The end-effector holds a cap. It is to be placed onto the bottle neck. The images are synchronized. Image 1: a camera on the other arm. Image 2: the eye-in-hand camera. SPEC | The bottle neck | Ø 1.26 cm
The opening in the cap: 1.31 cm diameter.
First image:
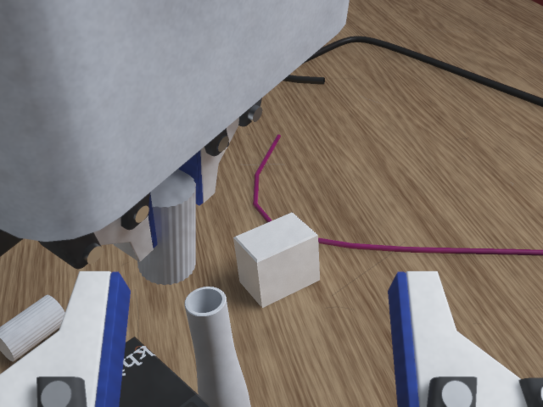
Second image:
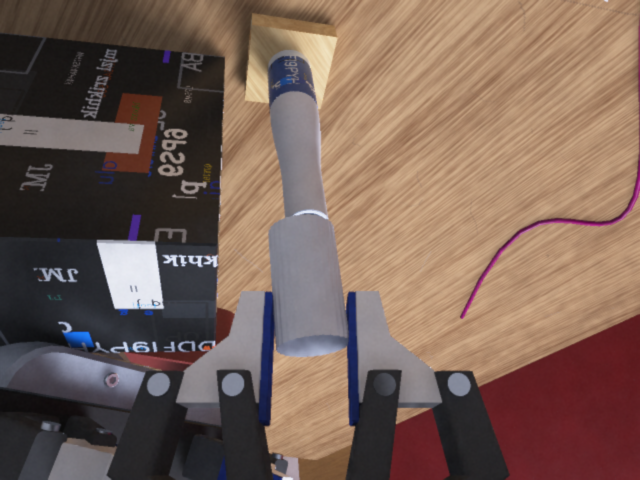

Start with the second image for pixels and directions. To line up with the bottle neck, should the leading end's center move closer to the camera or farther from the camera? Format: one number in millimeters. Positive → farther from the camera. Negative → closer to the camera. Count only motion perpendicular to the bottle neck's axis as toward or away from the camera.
11.0

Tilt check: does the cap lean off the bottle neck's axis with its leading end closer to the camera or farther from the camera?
closer

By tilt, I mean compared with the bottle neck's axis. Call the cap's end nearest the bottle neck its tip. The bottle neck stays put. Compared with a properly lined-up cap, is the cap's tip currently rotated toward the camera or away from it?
The tip is rotated 11° toward the camera.

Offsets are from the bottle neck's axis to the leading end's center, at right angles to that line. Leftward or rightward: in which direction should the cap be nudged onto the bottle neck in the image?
Rightward
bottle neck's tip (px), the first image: (205, 300)
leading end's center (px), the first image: (166, 263)
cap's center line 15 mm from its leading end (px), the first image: (165, 226)
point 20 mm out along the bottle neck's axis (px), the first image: (195, 249)
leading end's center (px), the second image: (301, 231)
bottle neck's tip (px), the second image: (307, 224)
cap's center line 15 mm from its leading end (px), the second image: (306, 285)
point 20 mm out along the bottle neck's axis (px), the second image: (314, 282)
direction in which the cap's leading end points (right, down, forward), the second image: [-0.11, -0.87, 0.47]
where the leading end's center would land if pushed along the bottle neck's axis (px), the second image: (297, 199)
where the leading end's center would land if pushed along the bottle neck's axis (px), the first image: (173, 292)
